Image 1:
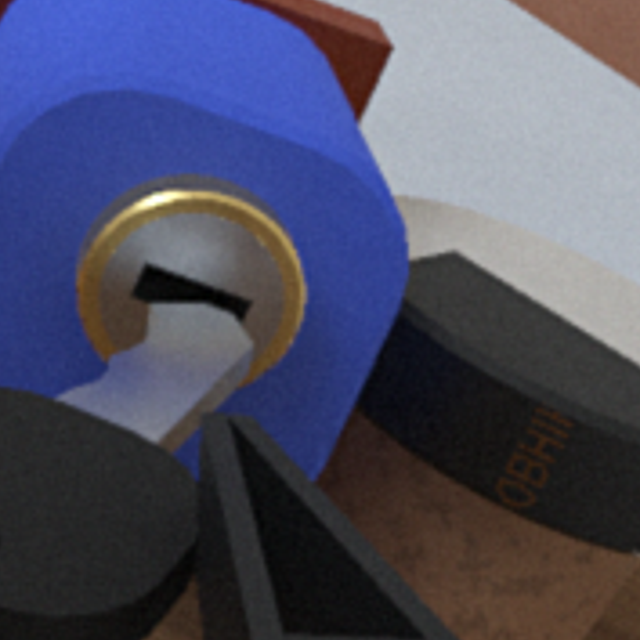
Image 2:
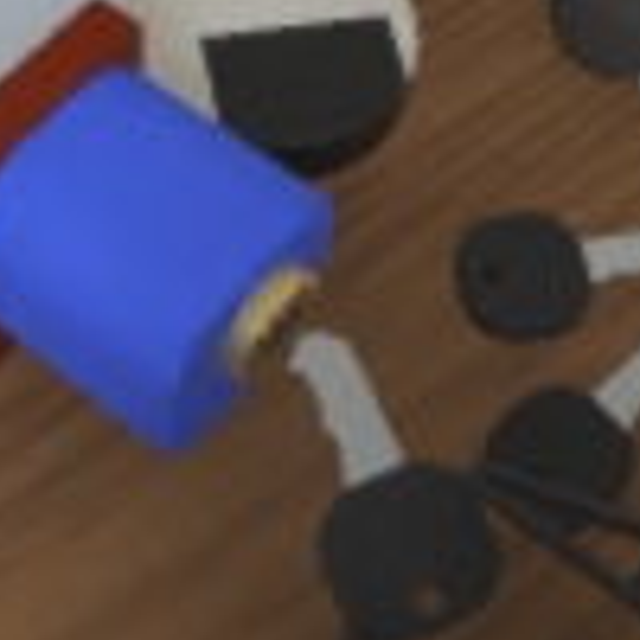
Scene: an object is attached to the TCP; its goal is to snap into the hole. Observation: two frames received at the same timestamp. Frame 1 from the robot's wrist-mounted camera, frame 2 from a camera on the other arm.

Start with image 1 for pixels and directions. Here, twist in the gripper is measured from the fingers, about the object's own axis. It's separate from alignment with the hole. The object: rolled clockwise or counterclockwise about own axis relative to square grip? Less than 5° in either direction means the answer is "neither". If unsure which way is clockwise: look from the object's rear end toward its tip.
clockwise

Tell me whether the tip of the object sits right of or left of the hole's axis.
right

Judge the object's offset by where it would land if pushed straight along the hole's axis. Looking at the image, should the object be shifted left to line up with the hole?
Yes

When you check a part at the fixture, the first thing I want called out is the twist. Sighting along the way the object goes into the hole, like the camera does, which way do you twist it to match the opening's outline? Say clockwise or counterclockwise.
clockwise

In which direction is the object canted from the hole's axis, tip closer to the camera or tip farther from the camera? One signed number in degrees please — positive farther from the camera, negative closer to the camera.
7

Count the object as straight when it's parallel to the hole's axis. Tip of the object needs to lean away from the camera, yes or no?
No

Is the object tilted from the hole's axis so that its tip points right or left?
right
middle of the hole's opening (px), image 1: (191, 298)
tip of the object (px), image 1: (214, 324)
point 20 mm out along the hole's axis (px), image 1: (215, 429)
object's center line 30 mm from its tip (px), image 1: (24, 506)
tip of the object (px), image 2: (308, 337)
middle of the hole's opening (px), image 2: (281, 331)
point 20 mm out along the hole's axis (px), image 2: (405, 420)
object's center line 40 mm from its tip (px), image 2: (438, 618)
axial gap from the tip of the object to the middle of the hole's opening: 3 mm
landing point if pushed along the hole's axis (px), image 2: (289, 322)
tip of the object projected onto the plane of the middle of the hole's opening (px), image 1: (210, 305)

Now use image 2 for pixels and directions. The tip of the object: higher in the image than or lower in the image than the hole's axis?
higher

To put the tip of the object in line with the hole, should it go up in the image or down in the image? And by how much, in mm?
down, 1 mm
